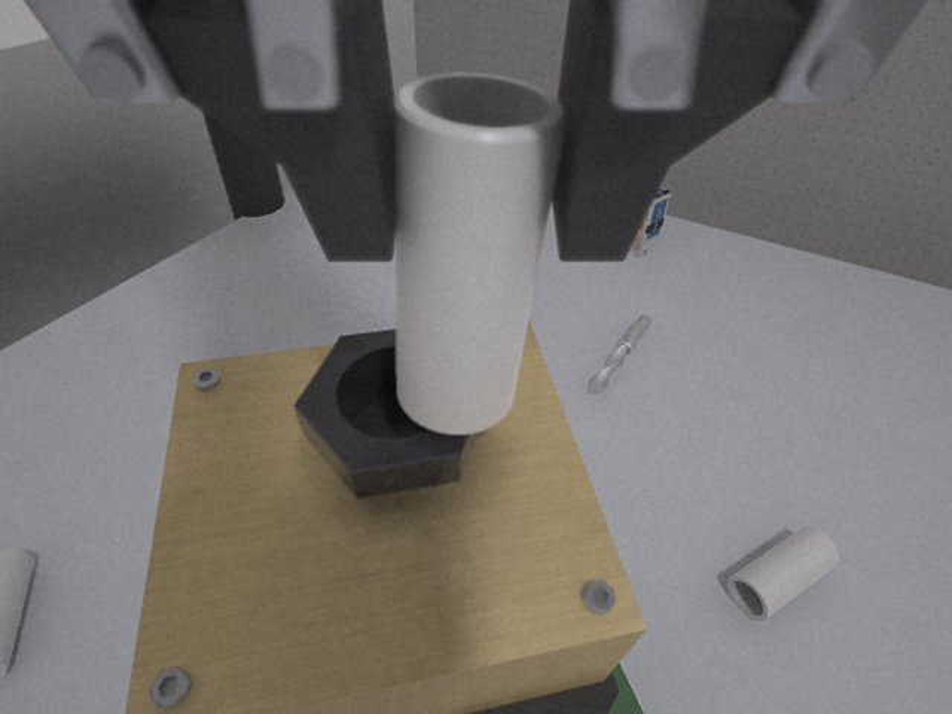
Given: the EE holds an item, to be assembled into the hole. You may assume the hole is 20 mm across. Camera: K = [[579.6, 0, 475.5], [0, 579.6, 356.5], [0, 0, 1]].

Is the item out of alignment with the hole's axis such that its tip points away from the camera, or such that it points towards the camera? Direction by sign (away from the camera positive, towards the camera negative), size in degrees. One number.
-5.2

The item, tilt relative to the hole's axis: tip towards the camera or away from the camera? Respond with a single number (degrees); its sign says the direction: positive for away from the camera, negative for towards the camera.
-5.2

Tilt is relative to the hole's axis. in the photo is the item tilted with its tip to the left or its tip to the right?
left

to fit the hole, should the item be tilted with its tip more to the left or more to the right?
right

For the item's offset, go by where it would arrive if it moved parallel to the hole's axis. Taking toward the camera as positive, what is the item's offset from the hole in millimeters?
2 mm

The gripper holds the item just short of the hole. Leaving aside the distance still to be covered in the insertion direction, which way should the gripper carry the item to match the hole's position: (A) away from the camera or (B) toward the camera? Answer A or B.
A

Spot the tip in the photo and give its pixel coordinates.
(455, 388)

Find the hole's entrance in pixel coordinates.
(395, 389)

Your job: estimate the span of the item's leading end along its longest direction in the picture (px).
117 px

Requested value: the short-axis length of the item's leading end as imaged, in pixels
84 px

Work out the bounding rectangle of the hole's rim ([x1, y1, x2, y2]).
[336, 346, 453, 438]

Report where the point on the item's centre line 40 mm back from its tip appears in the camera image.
(476, 157)

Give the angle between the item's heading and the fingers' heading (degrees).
11.0 degrees

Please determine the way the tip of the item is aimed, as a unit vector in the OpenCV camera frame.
[-0.09, 0.73, 0.68]

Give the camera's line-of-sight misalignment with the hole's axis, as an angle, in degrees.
38.3 degrees

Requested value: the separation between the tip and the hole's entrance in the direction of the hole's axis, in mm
2 mm

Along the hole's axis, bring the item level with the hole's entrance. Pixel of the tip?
(455, 397)

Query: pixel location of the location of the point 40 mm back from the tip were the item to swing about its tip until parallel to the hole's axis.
(460, 173)
